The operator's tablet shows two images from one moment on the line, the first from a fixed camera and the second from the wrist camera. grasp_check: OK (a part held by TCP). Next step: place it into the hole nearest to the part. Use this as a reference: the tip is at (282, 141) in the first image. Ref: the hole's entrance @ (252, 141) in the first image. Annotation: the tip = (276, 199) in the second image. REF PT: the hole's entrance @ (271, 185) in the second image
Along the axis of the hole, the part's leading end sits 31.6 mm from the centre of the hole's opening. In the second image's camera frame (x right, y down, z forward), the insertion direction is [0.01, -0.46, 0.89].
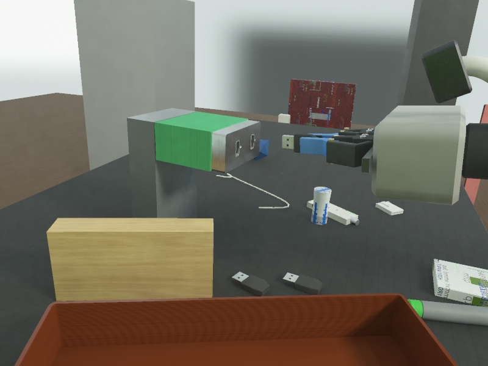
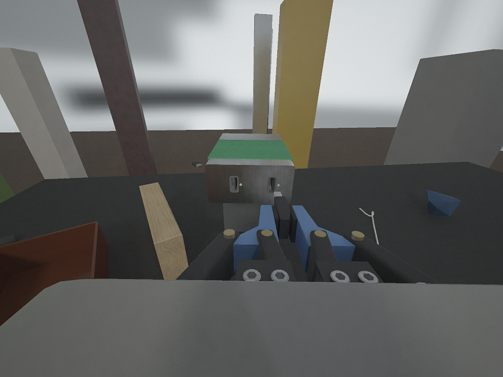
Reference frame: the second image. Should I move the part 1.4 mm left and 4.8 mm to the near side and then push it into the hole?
No. That move goes the wrong way. Tilt the part's tail end 3.9° to the far side, pivoting on its tip. Move the part 1.4 mm left and 4.8 mm to the far side. Then slide it straight in.
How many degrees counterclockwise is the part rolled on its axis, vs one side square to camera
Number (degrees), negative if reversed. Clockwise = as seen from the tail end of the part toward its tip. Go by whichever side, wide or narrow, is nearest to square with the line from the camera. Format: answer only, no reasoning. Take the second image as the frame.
-16.1
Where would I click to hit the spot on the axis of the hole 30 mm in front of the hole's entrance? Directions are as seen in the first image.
(280, 146)
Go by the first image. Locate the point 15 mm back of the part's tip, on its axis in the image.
(298, 142)
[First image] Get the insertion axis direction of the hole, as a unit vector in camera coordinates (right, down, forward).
[-0.89, -0.20, 0.42]
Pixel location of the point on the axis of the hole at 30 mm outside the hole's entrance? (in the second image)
(275, 204)
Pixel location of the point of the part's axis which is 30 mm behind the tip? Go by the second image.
(283, 225)
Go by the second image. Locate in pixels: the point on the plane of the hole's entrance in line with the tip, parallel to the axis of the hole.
(272, 179)
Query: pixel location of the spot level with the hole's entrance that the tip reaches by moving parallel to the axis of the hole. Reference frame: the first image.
(252, 136)
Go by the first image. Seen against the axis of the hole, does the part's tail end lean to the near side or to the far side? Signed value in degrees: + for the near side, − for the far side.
1.1
